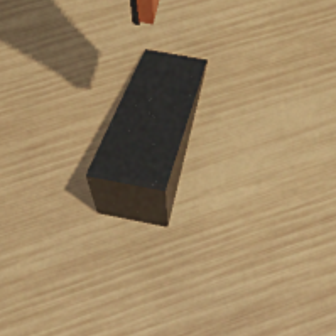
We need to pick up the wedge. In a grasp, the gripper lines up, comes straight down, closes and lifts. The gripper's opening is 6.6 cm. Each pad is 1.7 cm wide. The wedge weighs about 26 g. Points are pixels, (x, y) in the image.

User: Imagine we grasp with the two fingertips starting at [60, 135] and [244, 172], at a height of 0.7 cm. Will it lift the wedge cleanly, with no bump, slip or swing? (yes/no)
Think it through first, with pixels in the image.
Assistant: Way in: clear.
The fingers overlap it by 1.7 cm from their tips.
Width at the pads: 2.4 cm
Once gripped, the pads press on it head-on.
Weight: about 26 g
Center of mass: [148, 142], 0.3 cm horizontally from the middle of where it's gripped
The pads can hold that.
Answer: yes
